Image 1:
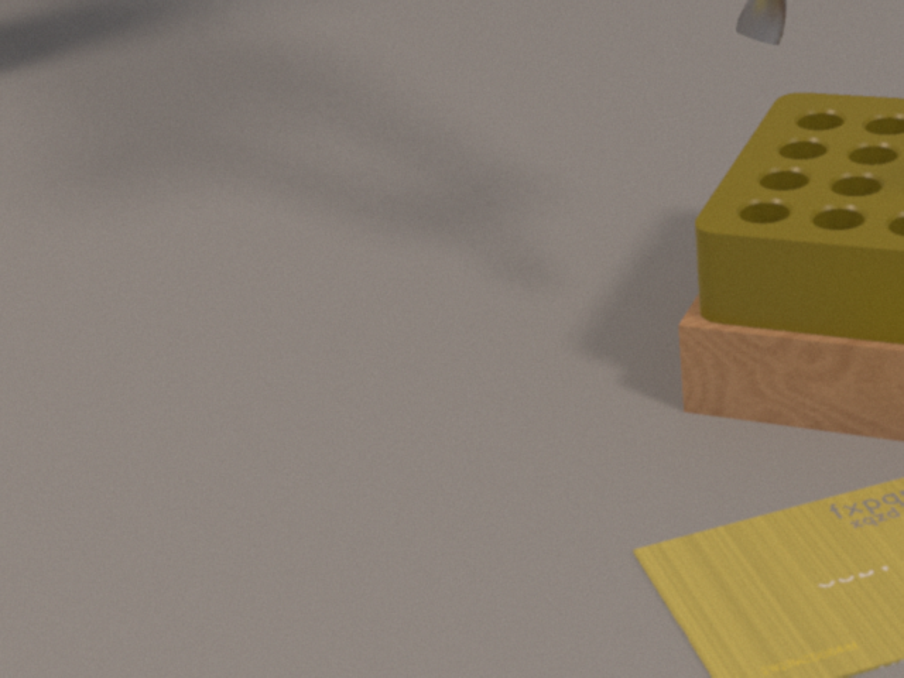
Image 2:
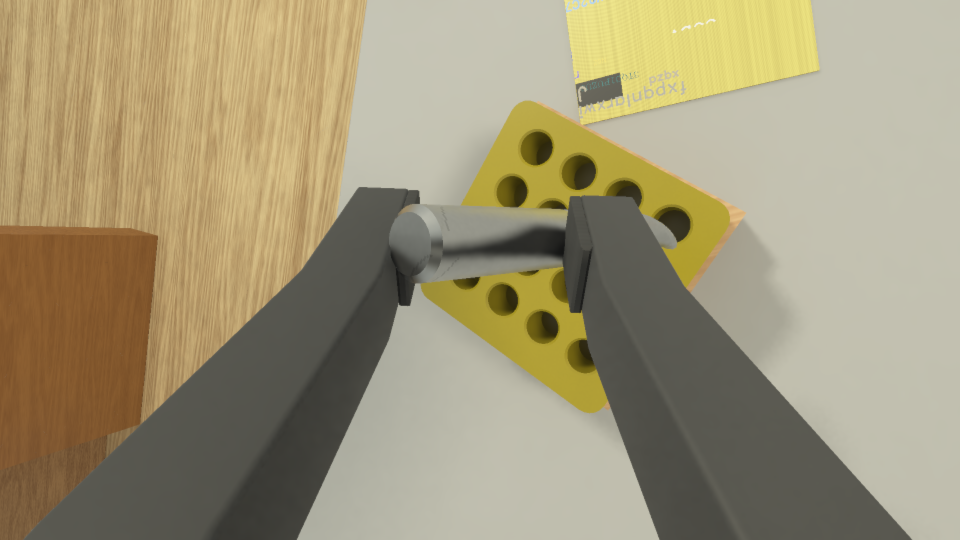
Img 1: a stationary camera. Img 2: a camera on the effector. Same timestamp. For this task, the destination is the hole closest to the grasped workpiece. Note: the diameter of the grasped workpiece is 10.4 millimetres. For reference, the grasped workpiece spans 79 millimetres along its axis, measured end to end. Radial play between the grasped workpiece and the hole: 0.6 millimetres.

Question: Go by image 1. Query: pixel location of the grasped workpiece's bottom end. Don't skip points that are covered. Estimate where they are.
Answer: (757, 37)
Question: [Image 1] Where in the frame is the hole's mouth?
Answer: (764, 210)
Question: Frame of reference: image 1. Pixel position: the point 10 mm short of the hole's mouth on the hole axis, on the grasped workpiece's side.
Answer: (763, 171)
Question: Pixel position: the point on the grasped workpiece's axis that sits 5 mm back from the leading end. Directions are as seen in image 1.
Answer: (763, 16)
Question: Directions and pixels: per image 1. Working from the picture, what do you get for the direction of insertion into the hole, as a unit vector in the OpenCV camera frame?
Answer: [0.11, 0.86, 0.50]
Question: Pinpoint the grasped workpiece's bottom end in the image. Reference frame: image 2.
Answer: (659, 234)
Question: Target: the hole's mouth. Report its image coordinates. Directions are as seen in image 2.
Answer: (670, 225)
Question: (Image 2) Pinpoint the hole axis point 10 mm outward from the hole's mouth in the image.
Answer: (668, 224)
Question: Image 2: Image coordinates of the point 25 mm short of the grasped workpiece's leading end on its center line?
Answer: (609, 236)
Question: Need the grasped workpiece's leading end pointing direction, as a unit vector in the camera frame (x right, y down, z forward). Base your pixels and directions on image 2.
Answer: [0.67, -0.07, 0.74]
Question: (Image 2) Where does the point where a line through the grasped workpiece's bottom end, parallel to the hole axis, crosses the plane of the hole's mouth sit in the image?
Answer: (668, 235)
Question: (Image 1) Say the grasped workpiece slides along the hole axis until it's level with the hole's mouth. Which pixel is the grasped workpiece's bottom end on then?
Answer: (762, 204)
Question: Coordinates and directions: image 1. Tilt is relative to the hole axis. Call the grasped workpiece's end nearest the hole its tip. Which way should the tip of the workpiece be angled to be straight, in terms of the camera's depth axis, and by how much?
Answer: Away from the camera, 6°
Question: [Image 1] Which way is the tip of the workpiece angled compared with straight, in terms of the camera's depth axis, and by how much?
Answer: Toward the camera, 6°
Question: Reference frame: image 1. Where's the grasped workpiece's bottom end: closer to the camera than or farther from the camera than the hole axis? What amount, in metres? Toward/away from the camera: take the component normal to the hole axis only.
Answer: 0.0033 m farther
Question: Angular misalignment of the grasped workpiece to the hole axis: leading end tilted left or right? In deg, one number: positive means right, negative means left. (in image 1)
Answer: -18
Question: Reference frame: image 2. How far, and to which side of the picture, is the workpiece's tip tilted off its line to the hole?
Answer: 19° to the right
